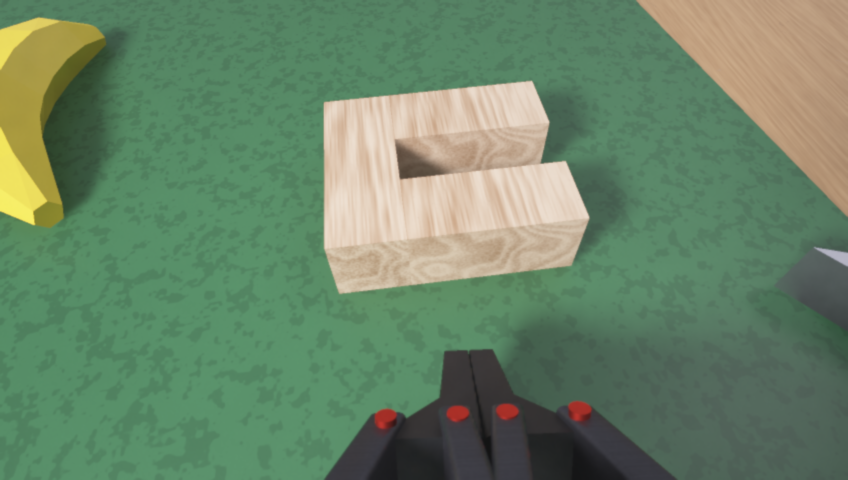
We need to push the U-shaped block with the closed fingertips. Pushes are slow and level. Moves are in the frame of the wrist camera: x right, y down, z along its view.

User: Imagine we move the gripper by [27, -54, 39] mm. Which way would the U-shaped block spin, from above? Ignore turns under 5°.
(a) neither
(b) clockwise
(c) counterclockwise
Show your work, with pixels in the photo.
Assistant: The push goes from [469, 381] to [535, 198].
In the photo, it goes mostly up.
The center of mass is at [433, 181]. Projected to the push's height, it's at [433, 168].
The push's line passes right of the center of mass.
Pushing up, right of the center of mass, turns it counterclockwise.
Answer: c
